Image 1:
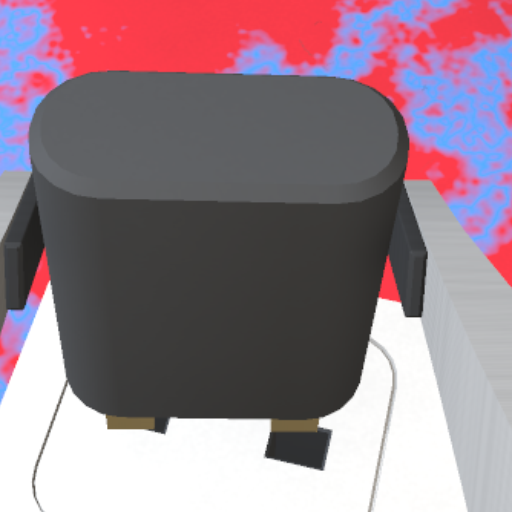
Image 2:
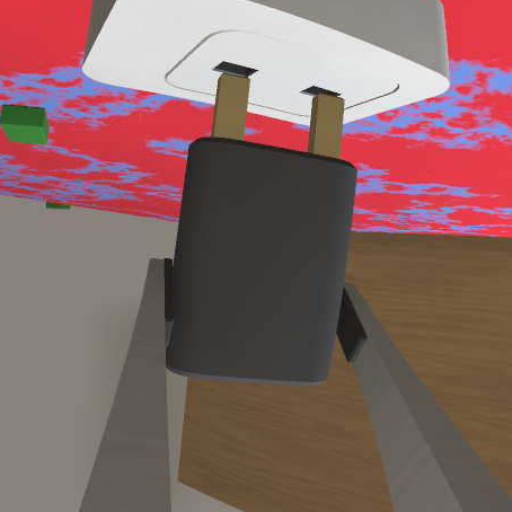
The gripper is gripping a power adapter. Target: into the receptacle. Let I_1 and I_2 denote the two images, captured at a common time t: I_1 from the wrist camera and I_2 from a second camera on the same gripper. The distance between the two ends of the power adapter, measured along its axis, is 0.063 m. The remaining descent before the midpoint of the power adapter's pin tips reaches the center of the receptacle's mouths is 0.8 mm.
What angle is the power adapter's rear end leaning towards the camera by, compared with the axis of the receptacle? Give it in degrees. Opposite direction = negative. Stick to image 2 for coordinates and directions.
-2

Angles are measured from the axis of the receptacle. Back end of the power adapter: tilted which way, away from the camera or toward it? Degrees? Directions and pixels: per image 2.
Away from the camera, 2°

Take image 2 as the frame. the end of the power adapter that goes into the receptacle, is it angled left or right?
right

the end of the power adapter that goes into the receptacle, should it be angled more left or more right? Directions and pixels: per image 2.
left

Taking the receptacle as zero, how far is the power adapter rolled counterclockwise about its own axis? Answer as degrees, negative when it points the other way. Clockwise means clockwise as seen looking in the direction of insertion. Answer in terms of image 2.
+14

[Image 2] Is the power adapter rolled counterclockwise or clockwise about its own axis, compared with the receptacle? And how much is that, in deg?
14° counterclockwise

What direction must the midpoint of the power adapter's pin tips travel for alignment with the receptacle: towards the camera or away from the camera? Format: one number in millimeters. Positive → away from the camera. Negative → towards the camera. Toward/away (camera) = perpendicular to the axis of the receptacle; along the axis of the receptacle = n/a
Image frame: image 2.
-0.9

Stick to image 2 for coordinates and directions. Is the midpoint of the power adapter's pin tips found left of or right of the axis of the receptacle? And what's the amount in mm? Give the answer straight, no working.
0.7 mm right

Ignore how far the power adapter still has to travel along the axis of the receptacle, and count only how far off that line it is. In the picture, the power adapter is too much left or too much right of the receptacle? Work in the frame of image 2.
Too much right

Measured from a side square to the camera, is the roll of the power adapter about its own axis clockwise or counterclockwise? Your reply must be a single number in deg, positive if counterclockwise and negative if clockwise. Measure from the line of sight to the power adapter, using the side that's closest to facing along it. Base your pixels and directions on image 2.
-16

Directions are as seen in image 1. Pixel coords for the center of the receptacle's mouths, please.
[219, 425]

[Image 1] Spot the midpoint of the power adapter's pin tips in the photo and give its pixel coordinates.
[212, 418]

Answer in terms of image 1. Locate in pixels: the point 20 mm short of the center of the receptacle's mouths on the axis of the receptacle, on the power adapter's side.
[215, 360]

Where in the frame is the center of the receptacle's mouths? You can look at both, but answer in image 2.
[279, 81]

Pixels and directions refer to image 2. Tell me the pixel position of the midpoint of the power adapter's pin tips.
[282, 86]

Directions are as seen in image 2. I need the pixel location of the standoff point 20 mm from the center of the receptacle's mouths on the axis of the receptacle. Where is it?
[275, 170]

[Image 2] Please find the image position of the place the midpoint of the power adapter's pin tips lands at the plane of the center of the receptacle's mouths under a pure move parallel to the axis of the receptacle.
[282, 83]

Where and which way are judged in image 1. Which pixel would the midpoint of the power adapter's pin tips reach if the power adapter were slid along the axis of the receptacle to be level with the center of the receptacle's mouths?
[213, 420]
